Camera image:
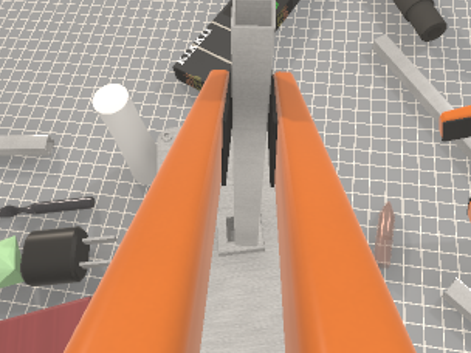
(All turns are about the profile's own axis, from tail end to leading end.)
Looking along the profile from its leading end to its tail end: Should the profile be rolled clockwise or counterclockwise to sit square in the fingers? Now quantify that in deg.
0°
